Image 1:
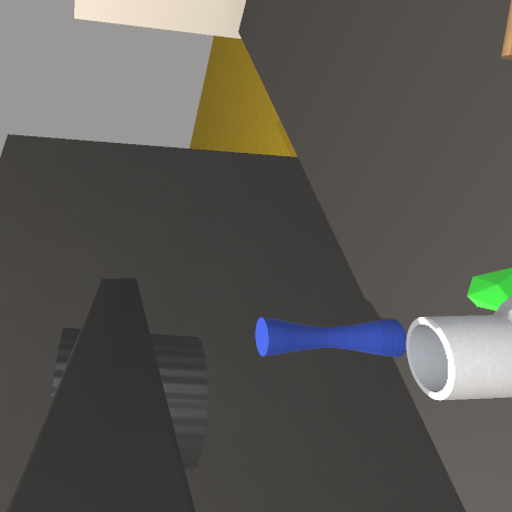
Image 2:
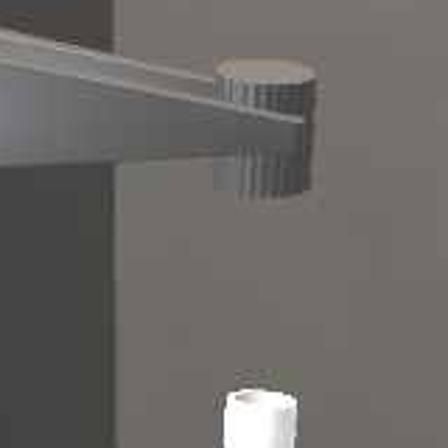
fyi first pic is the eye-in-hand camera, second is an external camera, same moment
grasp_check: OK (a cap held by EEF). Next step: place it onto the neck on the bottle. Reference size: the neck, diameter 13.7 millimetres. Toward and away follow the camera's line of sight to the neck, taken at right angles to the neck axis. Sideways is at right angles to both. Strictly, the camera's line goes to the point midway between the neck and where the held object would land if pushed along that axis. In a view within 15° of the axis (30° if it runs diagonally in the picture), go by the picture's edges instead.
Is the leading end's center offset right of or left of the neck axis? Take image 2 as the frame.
left
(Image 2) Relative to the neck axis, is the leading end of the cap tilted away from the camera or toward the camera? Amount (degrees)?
away, 7°
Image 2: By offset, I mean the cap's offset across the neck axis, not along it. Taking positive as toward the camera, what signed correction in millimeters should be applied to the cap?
+4.0 mm
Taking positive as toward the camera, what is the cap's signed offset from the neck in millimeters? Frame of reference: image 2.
-4.0 mm
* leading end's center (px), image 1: (193, 399)
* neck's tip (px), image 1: (427, 357)
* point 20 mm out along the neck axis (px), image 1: (316, 361)
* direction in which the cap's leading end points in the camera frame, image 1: [0.98, 0.11, 0.14]
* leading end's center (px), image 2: (260, 183)
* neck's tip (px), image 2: (262, 398)
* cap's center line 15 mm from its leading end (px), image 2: (264, 108)
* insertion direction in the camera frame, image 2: [-0.07, 0.98, 0.16]
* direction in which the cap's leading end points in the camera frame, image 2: [-0.05, 0.96, 0.28]
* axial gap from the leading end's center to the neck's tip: 41.5 mm
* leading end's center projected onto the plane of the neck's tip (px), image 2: (245, 392)
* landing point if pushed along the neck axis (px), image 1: (434, 389)
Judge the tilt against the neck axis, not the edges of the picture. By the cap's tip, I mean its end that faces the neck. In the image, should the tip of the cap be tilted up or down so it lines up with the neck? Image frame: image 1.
up
